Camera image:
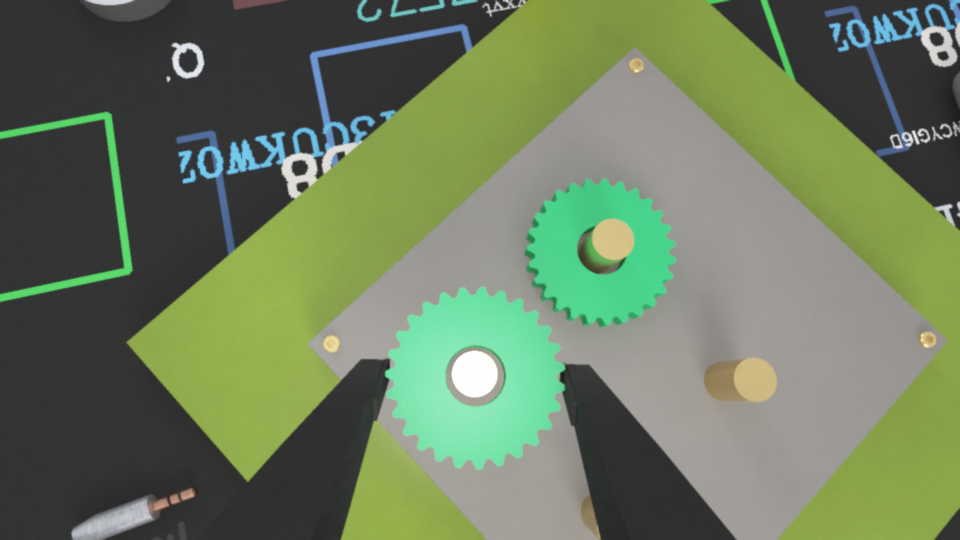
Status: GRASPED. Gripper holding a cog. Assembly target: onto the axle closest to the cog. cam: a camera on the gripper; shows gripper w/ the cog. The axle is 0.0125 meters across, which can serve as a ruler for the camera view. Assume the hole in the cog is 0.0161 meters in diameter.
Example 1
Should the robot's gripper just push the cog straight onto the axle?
Yes. It's lined up and straight, so push it straight on.
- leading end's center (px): (475, 376)
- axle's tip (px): (474, 373)
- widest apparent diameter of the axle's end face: 45 px
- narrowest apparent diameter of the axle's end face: 44 px
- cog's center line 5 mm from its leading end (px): (475, 375)
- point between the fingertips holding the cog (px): (475, 370)
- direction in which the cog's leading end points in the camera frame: [-0.03, 0.19, 0.98]
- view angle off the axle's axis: 2.8 deg
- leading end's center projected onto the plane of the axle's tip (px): (474, 376)
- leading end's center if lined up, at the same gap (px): (475, 373)
